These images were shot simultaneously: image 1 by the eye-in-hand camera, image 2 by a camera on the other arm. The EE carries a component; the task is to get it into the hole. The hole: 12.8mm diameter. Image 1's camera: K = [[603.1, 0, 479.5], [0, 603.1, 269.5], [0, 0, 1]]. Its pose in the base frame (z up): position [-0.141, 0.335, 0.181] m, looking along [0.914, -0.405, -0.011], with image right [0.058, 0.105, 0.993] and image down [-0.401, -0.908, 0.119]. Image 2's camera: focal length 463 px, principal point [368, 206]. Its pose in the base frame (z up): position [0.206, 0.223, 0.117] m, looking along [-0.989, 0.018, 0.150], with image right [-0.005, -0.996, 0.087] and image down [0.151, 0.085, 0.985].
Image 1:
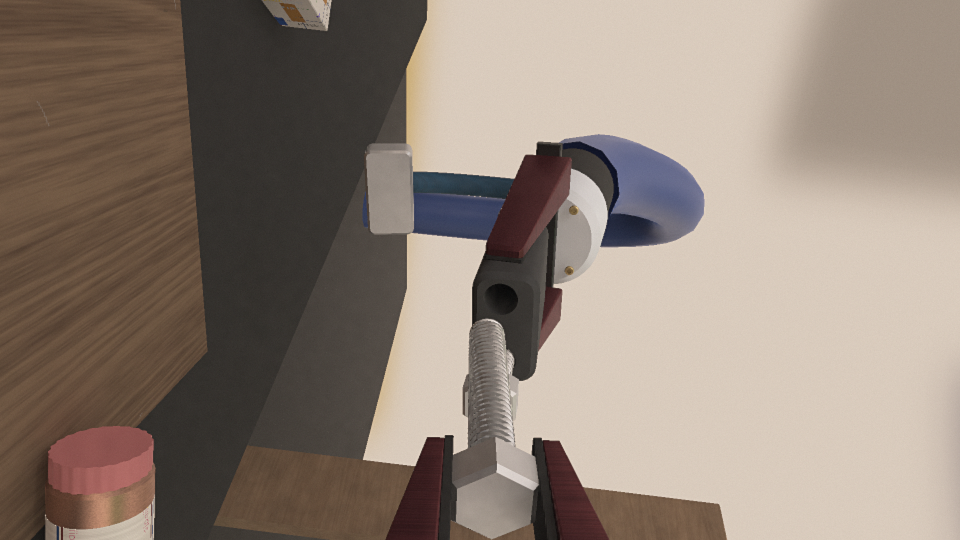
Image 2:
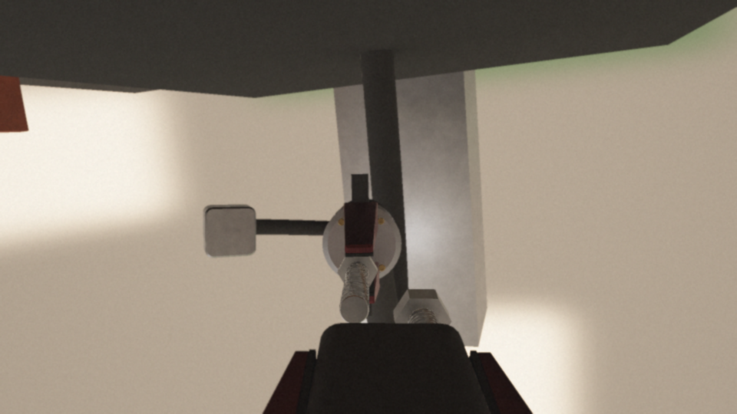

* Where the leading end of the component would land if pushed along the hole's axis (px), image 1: [496, 299]
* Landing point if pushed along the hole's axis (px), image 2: [351, 345]

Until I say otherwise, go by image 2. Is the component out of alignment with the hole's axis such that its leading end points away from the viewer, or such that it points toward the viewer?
Toward

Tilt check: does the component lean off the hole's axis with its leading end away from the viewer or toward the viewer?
Toward

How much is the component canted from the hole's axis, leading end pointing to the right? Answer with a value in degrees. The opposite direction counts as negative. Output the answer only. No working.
-0.5
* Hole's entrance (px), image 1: [500, 299]
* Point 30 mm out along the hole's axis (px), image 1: [489, 339]
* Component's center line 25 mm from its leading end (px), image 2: [355, 292]

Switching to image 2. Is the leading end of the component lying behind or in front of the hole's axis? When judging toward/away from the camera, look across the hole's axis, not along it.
In front
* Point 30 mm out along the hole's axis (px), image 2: [353, 308]
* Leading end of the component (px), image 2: [354, 310]
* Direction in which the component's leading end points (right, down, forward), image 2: [0.00, 0.08, -1.00]
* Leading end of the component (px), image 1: [486, 333]
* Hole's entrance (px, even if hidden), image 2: [351, 349]
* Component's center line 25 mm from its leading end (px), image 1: [488, 375]
